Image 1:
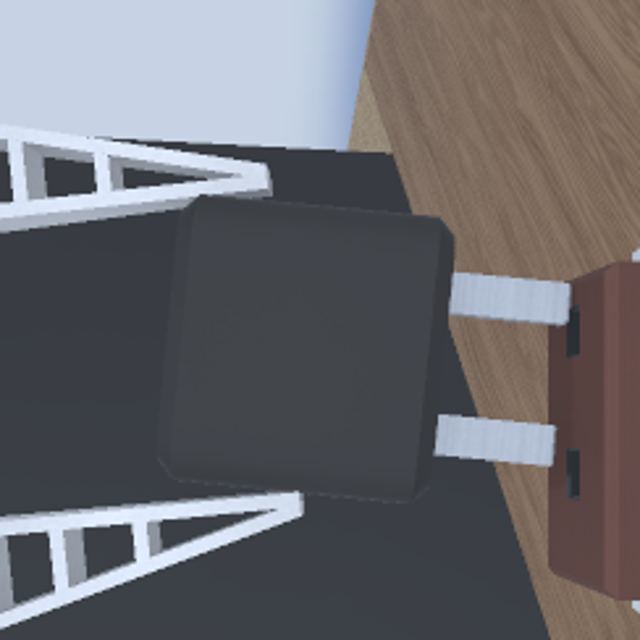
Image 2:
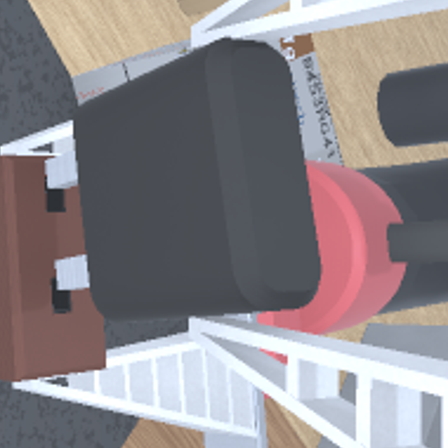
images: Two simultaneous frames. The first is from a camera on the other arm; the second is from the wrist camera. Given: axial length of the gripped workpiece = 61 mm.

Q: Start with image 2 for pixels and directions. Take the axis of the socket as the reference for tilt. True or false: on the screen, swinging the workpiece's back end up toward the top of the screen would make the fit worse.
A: True
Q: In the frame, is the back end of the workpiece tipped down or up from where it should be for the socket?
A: up
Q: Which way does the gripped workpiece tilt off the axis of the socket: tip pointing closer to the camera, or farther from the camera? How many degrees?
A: 8° farther
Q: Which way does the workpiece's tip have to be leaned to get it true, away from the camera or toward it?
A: Toward
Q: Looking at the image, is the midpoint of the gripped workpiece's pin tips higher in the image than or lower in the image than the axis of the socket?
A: Higher
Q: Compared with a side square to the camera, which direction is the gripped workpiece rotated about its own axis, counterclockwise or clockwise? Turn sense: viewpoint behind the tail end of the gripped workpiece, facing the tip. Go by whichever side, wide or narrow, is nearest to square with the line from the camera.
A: Clockwise
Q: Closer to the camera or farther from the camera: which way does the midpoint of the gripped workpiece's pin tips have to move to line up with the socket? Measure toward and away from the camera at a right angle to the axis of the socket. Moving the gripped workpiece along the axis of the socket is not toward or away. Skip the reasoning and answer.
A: Farther
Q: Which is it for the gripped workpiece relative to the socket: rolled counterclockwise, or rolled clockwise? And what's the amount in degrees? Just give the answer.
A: 2° clockwise
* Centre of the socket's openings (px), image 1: (573, 402)
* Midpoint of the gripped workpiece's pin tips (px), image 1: (560, 375)
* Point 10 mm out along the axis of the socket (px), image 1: (510, 402)
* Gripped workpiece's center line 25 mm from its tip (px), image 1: (400, 359)
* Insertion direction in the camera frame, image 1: [0.99, 0.00, 0.11]
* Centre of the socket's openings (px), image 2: (58, 244)
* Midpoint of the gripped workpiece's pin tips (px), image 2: (58, 224)
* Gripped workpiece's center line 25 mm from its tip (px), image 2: (131, 205)
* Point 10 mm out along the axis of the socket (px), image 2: (90, 243)
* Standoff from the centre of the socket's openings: 1.6 mm
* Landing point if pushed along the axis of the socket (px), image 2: (53, 225)
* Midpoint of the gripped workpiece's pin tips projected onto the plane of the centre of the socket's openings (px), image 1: (570, 375)
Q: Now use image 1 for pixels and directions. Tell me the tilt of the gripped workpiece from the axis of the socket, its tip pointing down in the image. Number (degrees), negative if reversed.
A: +5
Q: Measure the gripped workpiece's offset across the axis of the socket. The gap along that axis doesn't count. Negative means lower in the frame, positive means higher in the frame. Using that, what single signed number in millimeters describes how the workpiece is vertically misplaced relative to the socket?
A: +4.2 mm
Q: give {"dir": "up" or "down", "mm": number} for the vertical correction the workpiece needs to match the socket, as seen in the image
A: {"dir": "down", "mm": 4.2}
